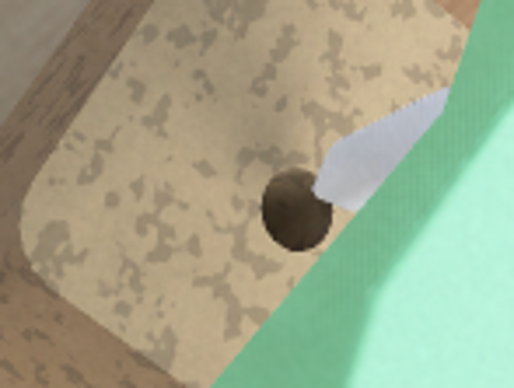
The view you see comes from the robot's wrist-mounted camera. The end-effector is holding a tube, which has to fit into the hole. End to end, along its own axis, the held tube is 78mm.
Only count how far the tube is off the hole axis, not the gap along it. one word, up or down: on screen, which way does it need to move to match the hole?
down

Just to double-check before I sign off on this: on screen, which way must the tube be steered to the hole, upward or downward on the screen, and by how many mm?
Downward, 1.0 mm
